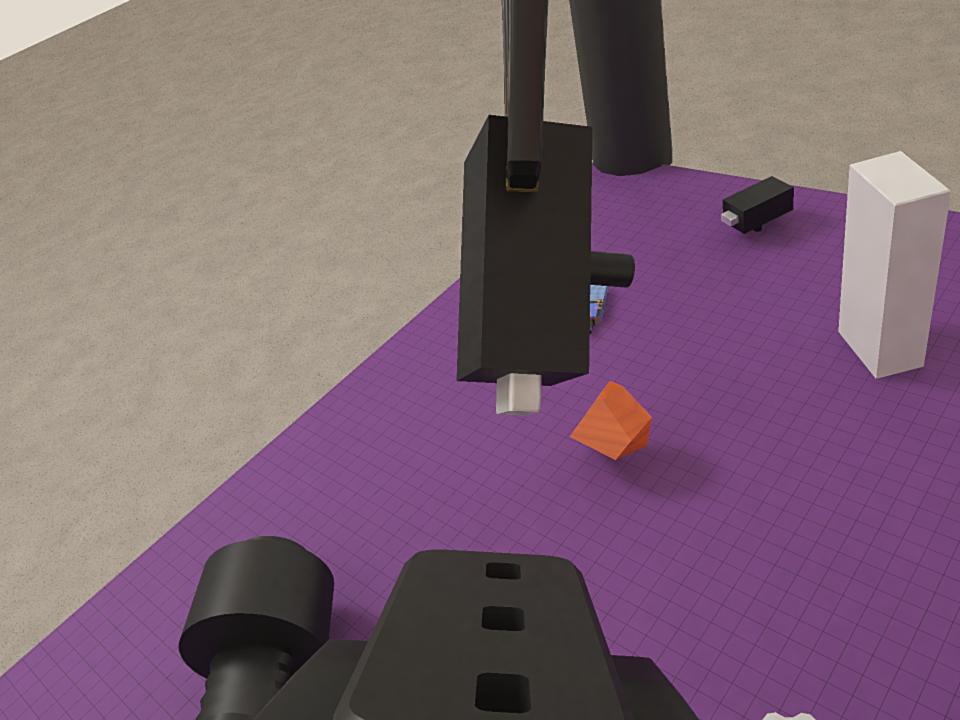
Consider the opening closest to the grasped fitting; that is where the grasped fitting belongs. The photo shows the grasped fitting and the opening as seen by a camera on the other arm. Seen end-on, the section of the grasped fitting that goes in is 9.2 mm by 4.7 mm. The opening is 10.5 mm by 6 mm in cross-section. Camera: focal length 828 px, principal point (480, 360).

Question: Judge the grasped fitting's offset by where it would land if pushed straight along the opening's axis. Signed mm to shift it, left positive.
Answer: 0.6 mm

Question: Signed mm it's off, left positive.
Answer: -0.6 mm

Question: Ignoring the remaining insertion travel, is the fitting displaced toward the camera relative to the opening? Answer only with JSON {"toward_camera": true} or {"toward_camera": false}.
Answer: {"toward_camera": false}

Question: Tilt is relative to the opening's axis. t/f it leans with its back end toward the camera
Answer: false
